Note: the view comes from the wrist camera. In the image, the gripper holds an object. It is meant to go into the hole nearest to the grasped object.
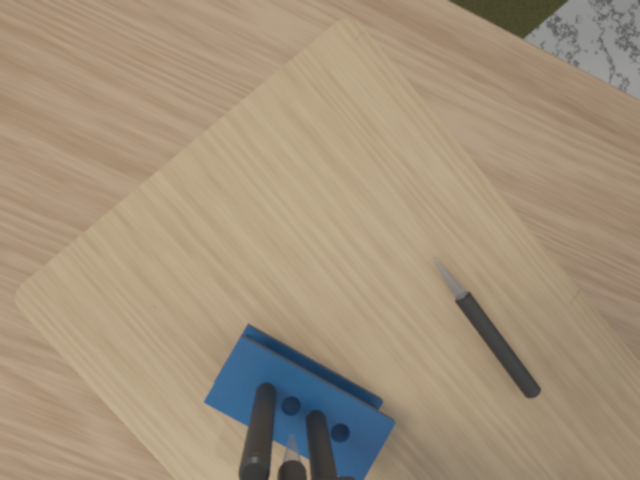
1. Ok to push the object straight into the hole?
Yes. It's lined up and straight, so guide it straight in.
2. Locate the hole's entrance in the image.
(291, 406)
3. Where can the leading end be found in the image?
(291, 435)
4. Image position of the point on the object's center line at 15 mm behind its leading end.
(291, 458)
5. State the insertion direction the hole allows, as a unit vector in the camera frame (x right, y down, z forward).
[-0.07, -0.01, 1.00]
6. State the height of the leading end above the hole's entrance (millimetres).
26
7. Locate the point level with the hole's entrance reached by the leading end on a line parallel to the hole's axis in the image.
(291, 405)
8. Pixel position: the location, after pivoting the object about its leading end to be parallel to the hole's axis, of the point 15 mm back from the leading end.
(291, 458)
